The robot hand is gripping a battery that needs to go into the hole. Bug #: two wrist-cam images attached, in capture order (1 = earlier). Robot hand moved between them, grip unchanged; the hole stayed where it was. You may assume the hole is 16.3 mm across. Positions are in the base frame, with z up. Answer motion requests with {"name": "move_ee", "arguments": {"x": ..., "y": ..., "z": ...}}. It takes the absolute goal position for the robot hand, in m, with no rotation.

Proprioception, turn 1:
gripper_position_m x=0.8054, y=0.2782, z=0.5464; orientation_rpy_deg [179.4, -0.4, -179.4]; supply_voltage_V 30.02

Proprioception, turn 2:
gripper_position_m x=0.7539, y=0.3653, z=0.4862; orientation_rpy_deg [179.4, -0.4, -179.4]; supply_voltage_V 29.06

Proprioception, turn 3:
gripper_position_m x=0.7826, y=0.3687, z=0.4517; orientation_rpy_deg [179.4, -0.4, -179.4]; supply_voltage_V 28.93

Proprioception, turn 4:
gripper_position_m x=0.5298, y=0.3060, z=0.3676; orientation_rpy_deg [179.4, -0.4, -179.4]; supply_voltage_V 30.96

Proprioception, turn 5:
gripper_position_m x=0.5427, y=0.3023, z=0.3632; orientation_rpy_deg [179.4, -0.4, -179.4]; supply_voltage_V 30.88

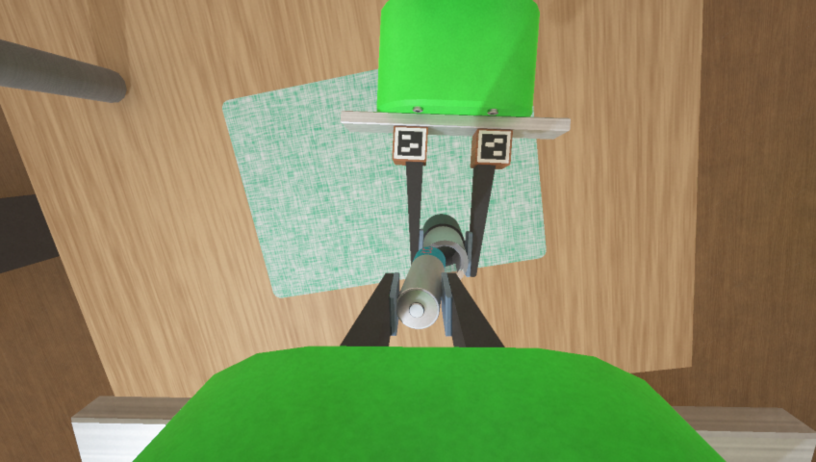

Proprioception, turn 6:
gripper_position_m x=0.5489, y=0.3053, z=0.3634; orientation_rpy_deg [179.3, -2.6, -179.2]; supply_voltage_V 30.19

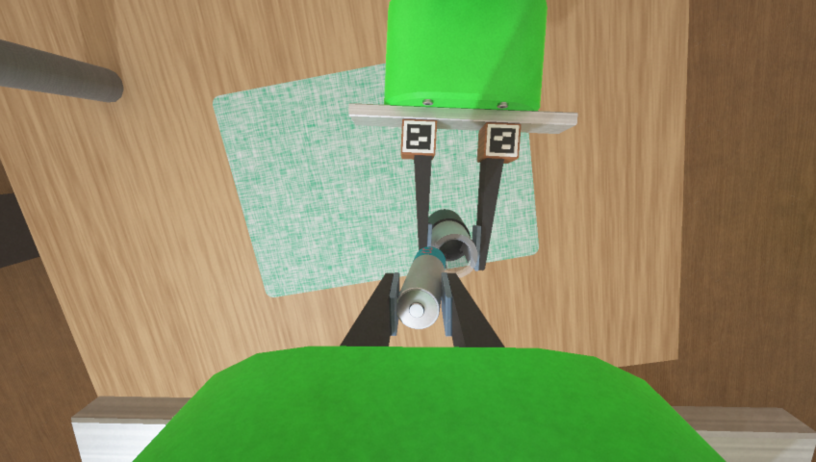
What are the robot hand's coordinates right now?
x=0.5489, y=0.3053, z=0.3634
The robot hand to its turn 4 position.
{"name": "move_ee", "arguments": {"x": 0.5298, "y": 0.3060, "z": 0.3676}}
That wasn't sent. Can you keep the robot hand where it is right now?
{"name": "move_ee", "arguments": {"x": 0.5489, "y": 0.3053, "z": 0.3634}}
